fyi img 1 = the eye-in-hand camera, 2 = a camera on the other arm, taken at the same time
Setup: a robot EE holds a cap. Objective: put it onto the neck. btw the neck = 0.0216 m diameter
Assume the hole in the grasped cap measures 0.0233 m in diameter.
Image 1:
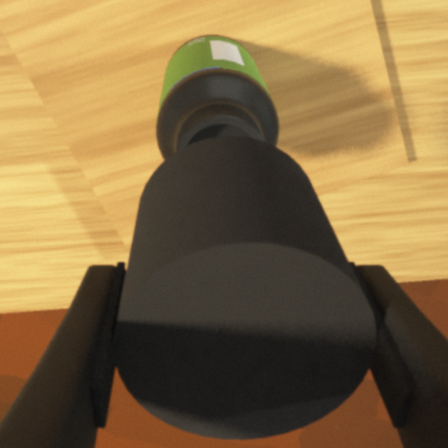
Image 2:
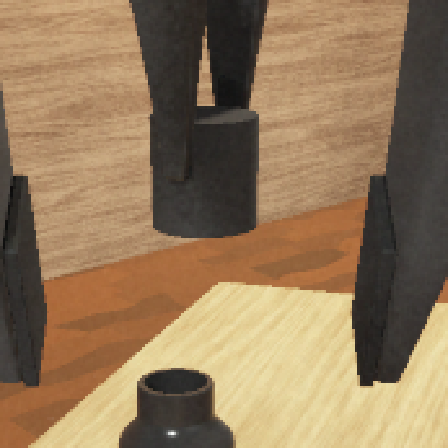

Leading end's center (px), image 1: [227, 220]
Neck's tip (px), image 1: [221, 159]
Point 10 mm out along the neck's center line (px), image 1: [223, 177]
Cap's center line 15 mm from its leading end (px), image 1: [234, 278]
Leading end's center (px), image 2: [205, 225]
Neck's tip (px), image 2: [175, 381]
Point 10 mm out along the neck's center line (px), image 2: [174, 347]
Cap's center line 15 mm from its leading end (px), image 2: [204, 167]
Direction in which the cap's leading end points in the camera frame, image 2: [0.01, 0.92, 0.39]
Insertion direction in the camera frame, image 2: [0.01, 0.92, 0.39]
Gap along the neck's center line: 44.8 mm
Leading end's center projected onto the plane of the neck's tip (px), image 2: [206, 384]
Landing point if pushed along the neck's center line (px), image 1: [215, 123]
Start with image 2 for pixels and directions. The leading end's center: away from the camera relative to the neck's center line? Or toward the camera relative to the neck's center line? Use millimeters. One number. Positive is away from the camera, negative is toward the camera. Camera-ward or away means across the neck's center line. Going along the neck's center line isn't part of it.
-2.4
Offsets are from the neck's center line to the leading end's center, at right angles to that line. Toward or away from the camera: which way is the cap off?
Toward the camera
